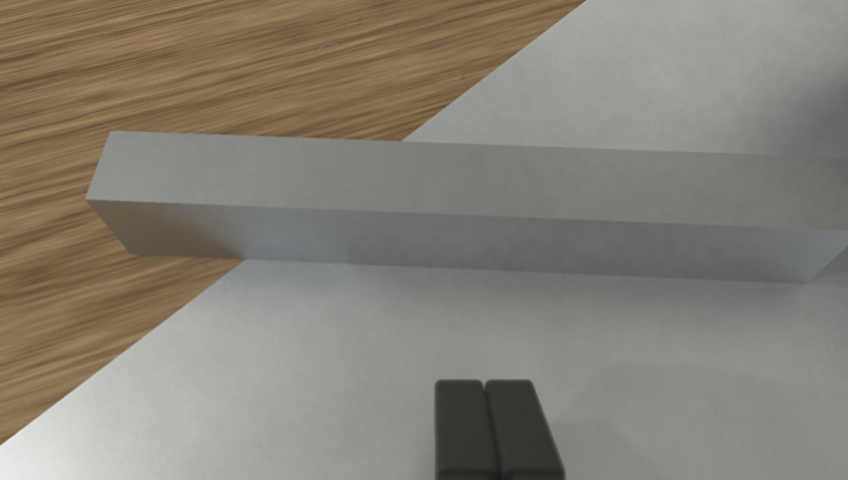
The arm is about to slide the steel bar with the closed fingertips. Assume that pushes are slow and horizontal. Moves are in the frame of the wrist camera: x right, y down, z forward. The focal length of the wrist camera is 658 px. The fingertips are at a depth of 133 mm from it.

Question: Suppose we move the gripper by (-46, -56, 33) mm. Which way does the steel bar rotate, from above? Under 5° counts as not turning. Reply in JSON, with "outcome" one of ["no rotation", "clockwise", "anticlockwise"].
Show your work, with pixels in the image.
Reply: The push goes from (483, 435) to (288, 176).
In the image, it goes mostly up.
The center of mass is at (464, 208). Projected to the push's height, it's at (464, 203).
The push's line passes left of the center of mass.
Pushing up, left of the center of mass, turns it clockwise.
Answer: {"outcome": "clockwise"}

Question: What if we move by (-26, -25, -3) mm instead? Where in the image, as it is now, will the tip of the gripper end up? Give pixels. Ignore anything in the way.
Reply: (353, 311)

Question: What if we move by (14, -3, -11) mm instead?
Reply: (562, 434)

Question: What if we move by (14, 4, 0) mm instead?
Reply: (552, 457)

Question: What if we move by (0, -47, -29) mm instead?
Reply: (499, 193)

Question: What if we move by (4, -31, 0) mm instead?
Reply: (503, 283)

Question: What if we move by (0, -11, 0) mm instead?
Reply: (483, 379)
